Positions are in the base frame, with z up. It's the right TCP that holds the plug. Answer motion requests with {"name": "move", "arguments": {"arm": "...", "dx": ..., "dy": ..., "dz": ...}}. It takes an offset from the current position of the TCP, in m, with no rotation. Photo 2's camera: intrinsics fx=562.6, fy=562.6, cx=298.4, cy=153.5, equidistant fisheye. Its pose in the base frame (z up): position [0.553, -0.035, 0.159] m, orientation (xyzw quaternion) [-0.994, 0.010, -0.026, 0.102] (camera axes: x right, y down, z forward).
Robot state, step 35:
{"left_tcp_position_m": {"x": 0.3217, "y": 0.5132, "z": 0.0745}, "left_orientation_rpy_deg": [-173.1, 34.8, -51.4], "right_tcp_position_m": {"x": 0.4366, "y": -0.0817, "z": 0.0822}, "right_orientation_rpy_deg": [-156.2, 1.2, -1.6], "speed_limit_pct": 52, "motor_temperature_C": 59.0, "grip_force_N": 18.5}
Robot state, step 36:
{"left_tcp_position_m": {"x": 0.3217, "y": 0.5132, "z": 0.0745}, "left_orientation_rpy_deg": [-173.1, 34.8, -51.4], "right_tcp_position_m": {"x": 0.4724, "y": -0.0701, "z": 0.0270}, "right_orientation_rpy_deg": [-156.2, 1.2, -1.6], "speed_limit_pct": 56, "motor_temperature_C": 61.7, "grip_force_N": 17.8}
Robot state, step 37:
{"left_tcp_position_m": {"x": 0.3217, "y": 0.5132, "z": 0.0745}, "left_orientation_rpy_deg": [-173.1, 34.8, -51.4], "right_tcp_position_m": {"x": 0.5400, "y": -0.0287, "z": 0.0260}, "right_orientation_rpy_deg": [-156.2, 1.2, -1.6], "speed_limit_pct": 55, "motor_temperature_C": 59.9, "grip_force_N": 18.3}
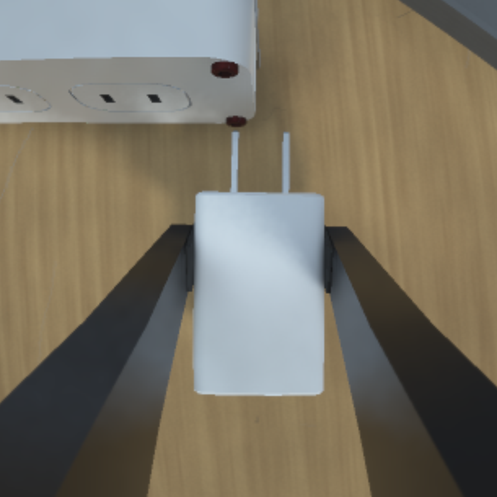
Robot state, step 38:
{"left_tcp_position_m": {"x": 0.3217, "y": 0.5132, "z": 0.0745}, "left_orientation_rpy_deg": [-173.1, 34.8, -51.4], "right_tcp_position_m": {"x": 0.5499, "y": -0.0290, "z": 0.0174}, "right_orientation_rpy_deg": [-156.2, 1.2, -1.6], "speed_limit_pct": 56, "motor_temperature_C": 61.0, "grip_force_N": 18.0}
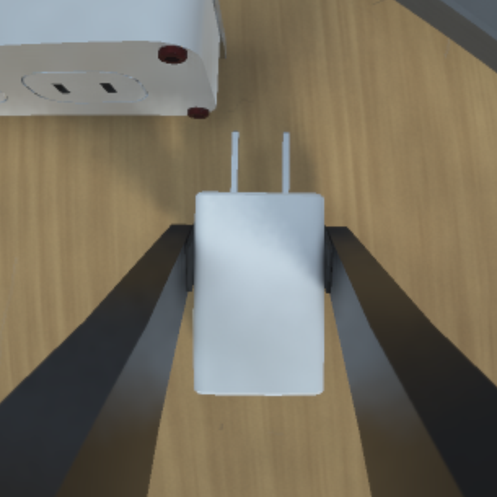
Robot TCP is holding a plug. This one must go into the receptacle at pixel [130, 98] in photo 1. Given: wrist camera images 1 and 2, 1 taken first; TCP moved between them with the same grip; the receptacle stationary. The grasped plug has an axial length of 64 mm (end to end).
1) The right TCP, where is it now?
{"x": 0.5499, "y": -0.0290, "z": 0.0174}

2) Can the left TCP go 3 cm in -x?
{"name": "move", "arguments": {"arm": "left", "dx": -0.0300, "dy": 0.0000, "dz": 0.0000}}

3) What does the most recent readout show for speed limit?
56%
